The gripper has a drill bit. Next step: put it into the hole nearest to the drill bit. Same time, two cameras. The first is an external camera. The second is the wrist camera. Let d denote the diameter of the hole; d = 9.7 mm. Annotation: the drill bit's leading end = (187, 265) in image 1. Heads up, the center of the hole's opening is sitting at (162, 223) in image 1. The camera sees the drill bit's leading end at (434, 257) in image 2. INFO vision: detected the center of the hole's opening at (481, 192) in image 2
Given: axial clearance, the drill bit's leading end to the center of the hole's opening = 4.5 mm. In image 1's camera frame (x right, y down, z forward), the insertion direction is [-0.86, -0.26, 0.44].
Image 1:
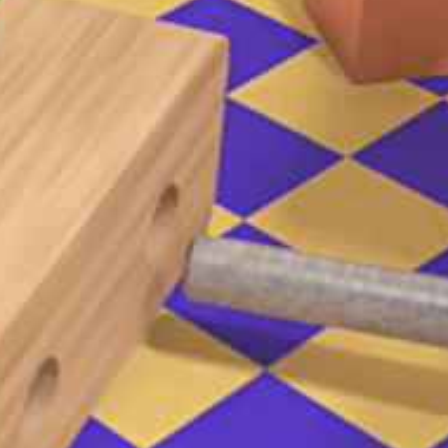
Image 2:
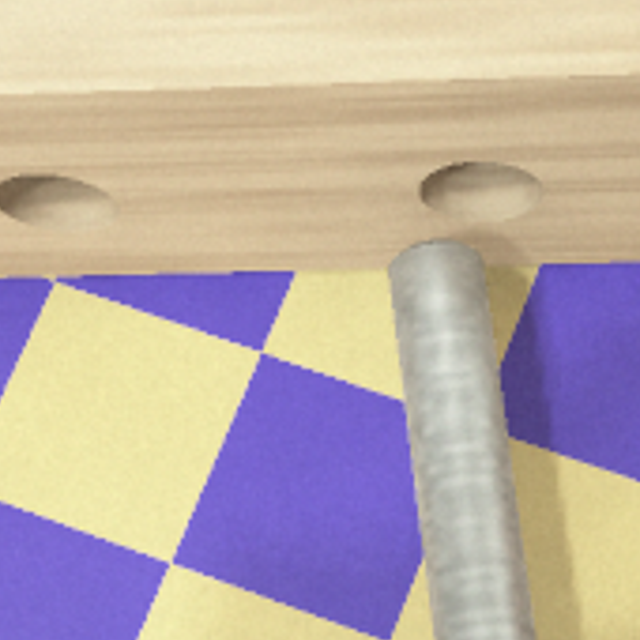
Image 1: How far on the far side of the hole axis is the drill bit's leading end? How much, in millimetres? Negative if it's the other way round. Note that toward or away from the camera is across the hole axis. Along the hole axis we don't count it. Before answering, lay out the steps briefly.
Image 1: leading end at (187, 265), hole at (162, 223)
Image 2: leading end at (434, 257), hole at (481, 192)
Let g be the gap along the axis, d the offset away from image 1's camera, and s the offset downward in image 1
s ≈ 3.7 mm
In image 1 it looks 3.9 mm out along the axis: 0.97 g + 0.26 d = 3.9
In image 2 it looks -3.6 mm across the axis (right is positive): 0.84 d - 0.55 s = -3.6
Solving: g = 4.5 mm, d = -1.9 mm
Answer: -1.9

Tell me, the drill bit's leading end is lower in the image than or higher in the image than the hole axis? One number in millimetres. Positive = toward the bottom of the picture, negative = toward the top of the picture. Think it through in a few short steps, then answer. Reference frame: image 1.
Leading end at (187, 265), hole at (162, 223)
Gap along the axis ≈ 4.5 mm
Pushed straight in, it lands at (148, 254)
Its miss has a component of 33.0 px toward the bottom of the picture
Scale that way ≈ 8.96 px/mm
Offset = 33.0 / 8.96 = 3.7 mm
Answer: 3.7

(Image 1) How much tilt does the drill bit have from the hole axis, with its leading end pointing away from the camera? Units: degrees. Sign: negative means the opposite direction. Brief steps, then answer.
If it were straight, the drill bit would be seen about 76° from end-on
It's seen about 82° from end-on
Its rear end leans 82 - 76 = 6° further from the camera, so its leading end points nearer to the camera
Answer: -6

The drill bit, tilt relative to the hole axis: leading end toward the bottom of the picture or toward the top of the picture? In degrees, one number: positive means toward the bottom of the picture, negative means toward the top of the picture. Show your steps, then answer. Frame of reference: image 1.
Leading end at (187, 265)
20 mm back along its center line: (373, 300)
If it were straight, that would be at (367, 317)
The difference has a component of 18.5 px toward the top of the picture
At about 9.39 px/mm, that's 18.5 / 9.39 = 2.0 mm
Its rear end leans asin(2.0 / 20) = 6° that way, so its leading end points toward the bottom of the picture
Answer: 6
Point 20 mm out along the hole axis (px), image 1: (338, 273)
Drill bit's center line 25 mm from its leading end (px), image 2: (475, 563)
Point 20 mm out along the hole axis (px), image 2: (479, 438)
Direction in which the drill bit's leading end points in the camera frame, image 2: [-0.14, -0.96, 0.24]
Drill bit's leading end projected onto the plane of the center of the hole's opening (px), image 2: (435, 203)

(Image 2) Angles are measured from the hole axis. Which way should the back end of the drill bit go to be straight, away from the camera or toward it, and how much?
Away from the camera, 2 degrees.

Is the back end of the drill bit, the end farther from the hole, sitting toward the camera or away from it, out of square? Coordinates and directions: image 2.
Toward the camera

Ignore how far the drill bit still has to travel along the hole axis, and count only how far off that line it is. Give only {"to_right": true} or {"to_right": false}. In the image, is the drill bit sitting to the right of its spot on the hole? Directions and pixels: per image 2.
{"to_right": false}

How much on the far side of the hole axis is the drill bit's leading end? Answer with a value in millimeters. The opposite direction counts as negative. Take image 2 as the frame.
2.1

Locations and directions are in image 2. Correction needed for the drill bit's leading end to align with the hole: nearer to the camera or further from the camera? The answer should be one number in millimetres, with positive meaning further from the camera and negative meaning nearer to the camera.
-2.1
